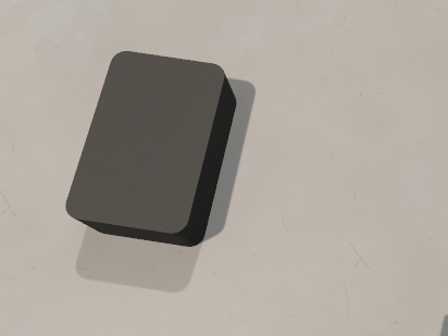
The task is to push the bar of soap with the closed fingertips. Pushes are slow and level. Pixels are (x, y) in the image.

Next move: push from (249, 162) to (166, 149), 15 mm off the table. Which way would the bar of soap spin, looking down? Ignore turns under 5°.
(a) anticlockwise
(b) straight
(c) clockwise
b
